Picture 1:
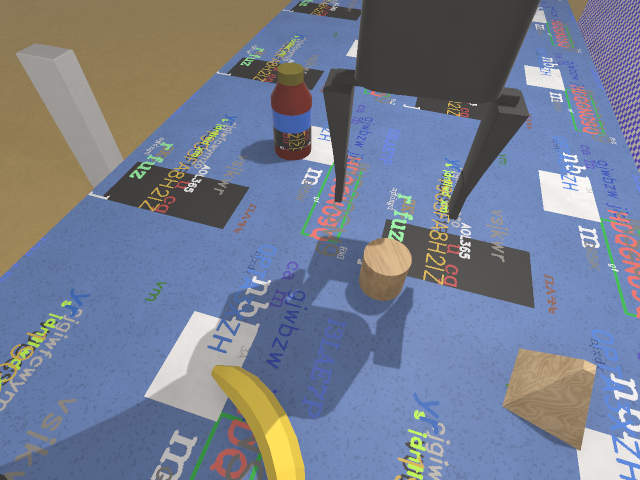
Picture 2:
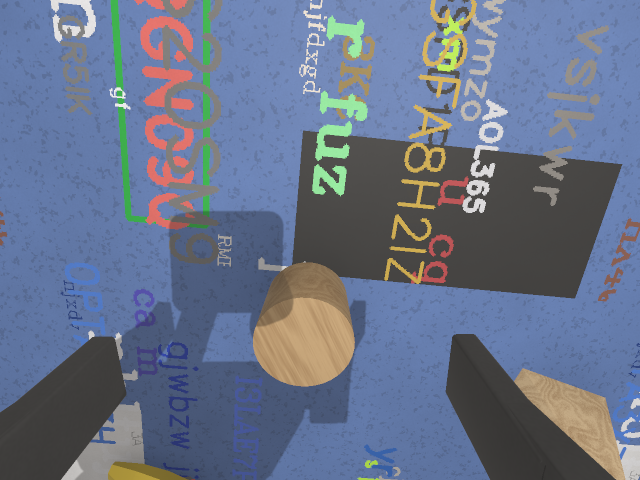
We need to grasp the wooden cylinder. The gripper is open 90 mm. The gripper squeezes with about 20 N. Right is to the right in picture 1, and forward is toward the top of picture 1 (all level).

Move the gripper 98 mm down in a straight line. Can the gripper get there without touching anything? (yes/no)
no
